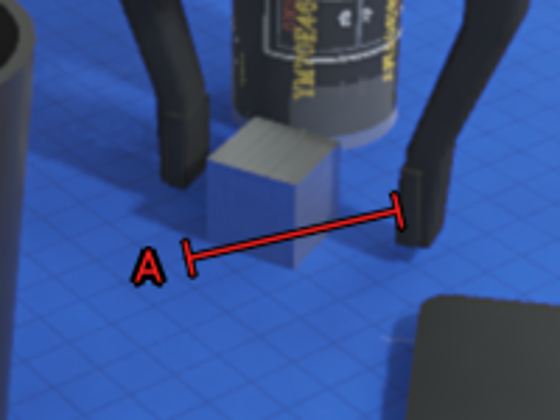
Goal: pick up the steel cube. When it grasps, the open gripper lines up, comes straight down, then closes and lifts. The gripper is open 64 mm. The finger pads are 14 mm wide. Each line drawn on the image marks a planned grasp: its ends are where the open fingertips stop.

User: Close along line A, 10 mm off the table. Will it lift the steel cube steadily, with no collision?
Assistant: No.
